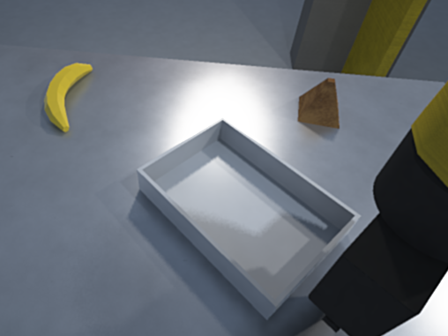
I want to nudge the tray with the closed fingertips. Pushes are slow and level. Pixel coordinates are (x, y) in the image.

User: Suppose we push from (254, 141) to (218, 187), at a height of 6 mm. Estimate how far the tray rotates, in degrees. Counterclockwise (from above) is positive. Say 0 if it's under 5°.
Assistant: 22
